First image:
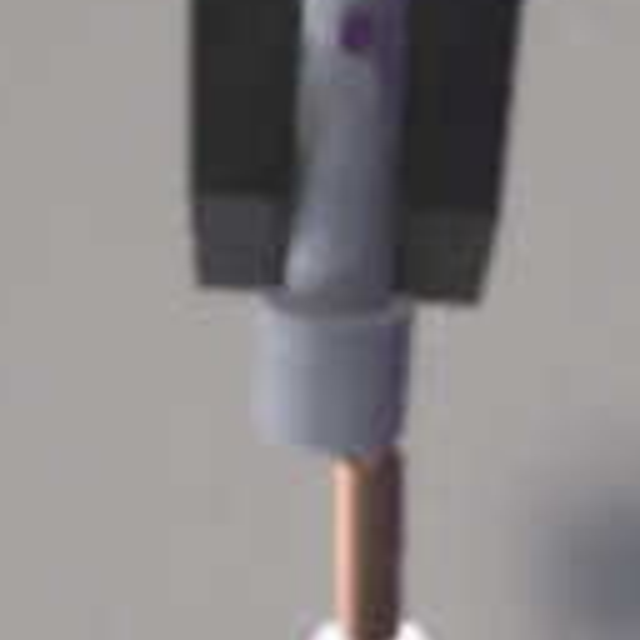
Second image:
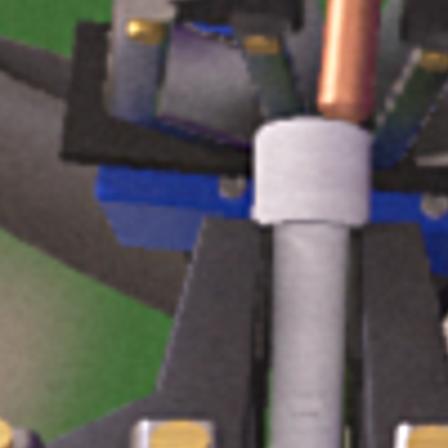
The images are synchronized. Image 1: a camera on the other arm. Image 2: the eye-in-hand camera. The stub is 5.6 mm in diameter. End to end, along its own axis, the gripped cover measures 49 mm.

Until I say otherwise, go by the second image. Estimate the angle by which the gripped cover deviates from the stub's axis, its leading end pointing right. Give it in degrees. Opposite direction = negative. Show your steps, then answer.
Leading end at (313, 134)
30 mm back along its center line: (306, 427)
If it were straight, that would be at (285, 425)
The difference has a component of 20.5 px right
At about 10.11 px/mm, that's 20.5 / 10.11 = 2.0 mm
Its tail end leans asin(2.0 / 30) = 4° that way, so its leading end points left
Answer: -4

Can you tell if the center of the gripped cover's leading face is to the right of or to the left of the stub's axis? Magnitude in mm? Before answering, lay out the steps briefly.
Leading end at (313, 134), stub at (344, 120)
Gap along the axis ≈ 1.6 mm
Pushed straight on, it lands at (314, 119)
Its miss has a component of 29.8 px left
Scale that way ≈ 9.74 px/mm
Offset = 29.8 / 9.74 = 3.1 mm
Answer: Left, 3.1 mm
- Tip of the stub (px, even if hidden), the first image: (370, 442)
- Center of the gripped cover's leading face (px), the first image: (331, 427)
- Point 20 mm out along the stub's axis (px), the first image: (370, 188)
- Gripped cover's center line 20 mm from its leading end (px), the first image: (346, 169)
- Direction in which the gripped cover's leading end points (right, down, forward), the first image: [-0.07, 0.84, 0.54]
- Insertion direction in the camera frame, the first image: [0.00, 0.84, 0.54]
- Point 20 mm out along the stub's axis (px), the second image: (327, 312)
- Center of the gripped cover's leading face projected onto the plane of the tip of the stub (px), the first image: (331, 446)

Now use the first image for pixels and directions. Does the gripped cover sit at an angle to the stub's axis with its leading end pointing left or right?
Left
